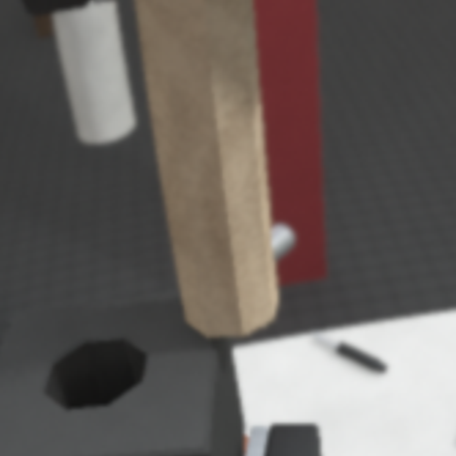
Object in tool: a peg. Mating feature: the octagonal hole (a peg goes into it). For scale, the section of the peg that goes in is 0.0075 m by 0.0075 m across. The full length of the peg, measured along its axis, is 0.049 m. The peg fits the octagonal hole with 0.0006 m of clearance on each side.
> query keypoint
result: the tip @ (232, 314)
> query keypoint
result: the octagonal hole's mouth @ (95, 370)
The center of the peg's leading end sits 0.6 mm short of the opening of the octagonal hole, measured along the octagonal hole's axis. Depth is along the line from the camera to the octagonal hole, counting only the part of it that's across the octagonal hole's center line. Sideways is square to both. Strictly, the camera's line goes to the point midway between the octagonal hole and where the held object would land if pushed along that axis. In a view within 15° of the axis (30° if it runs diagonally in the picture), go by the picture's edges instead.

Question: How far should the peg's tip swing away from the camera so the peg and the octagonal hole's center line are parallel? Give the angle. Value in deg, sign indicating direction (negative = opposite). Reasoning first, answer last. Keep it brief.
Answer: If it were straight, the peg would be seen about 54° from end-on
It's seen about 56° from end-on
Its tail end leans 56 - 54 = 2° away from the camera, so its tip points towards the camera
So: 2
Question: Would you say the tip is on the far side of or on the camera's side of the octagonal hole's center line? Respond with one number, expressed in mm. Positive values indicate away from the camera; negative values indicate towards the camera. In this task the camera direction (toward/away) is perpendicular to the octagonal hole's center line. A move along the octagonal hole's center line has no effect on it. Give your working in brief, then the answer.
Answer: Tip at (232, 314), octagonal hole at (95, 370)
Gap along the axis ≈ 0.6 mm
Pushed straight in, it lands at (233, 319)
Its miss has a component of 15.4 px away from the camera
Scale that way ≈ 7.06 px/mm
Offset = 15.4 / 7.06 = 2.2 mm
So: 2.2
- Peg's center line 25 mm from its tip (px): (198, 31)
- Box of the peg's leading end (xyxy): [193, 292, 272, 337]
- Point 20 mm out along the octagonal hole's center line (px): (34, 157)
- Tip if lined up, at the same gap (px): (93, 365)
